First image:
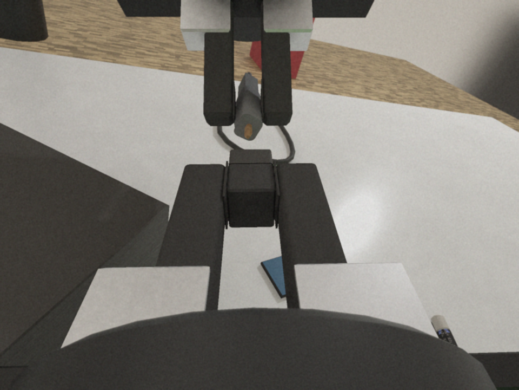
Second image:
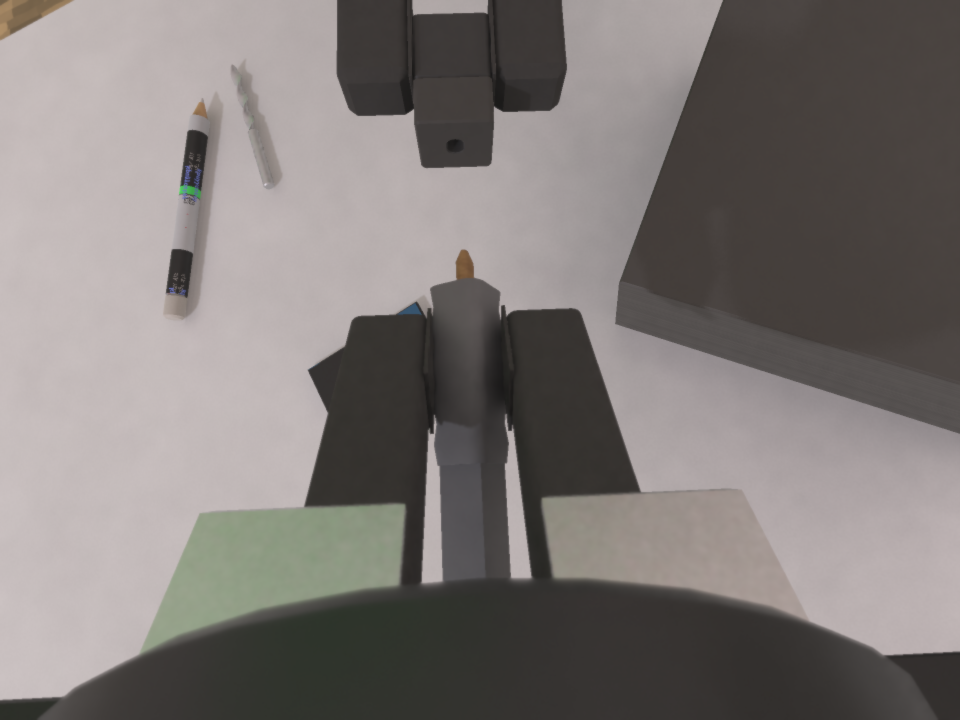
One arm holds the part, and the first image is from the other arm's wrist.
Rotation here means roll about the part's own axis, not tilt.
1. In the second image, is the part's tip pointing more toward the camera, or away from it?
Away

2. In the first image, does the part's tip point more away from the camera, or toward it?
Toward

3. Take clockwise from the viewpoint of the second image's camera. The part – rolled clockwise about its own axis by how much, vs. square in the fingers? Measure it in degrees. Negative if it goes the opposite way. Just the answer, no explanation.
-29

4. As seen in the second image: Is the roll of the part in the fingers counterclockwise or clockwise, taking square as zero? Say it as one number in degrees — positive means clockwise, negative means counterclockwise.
-29
